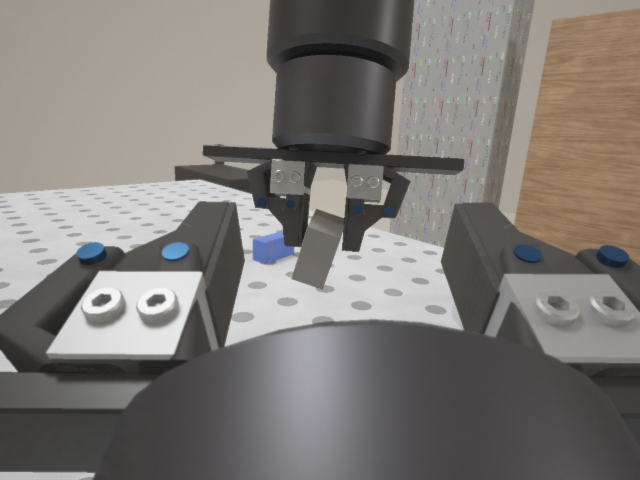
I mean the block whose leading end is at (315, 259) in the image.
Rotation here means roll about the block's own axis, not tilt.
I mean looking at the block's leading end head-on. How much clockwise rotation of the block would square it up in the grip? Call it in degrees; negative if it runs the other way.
-15

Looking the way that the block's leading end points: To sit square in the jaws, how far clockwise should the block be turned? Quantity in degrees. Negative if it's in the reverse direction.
15
